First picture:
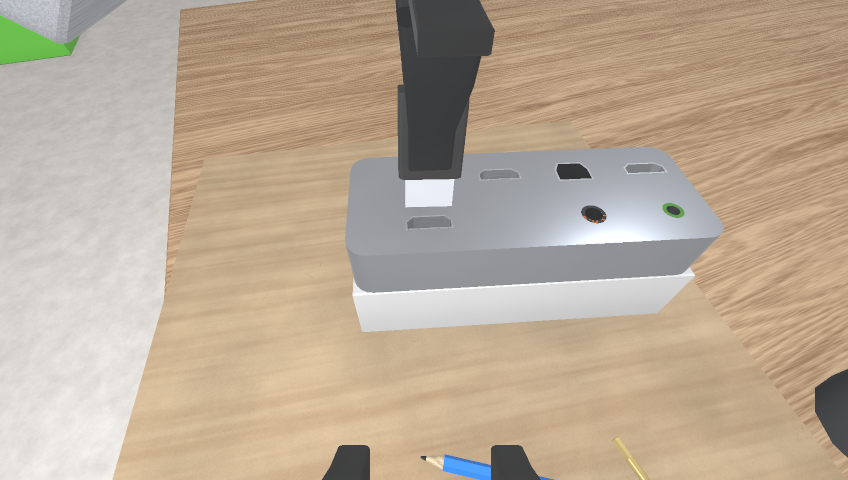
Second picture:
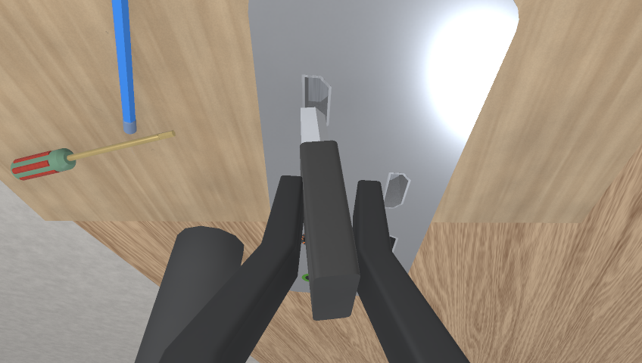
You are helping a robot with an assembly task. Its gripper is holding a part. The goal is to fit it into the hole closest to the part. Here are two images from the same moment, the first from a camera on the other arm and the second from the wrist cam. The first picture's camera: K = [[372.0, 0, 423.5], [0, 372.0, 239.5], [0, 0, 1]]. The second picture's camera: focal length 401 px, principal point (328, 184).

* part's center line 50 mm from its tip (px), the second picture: (332, 286)
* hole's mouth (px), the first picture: (429, 222)
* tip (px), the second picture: (312, 133)
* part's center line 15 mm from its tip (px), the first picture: (429, 175)
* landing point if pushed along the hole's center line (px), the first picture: (427, 222)
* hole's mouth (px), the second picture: (316, 105)
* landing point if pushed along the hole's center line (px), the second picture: (315, 103)
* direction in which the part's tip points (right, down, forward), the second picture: [-0.12, -0.80, 0.59]

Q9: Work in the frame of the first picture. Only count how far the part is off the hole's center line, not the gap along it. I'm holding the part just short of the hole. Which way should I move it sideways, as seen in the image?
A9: Right.
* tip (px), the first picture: (427, 202)
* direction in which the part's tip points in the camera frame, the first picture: [-0.03, 0.76, 0.65]
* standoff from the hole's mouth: 14 mm

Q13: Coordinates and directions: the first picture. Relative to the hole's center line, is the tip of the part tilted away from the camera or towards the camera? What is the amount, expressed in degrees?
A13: towards, 10°

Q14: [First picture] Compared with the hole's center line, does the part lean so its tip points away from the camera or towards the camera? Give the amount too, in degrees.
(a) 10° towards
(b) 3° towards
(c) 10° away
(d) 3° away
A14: a
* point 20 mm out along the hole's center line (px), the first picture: (429, 193)

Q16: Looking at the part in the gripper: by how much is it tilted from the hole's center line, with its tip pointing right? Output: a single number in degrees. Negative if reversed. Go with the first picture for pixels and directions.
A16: -1
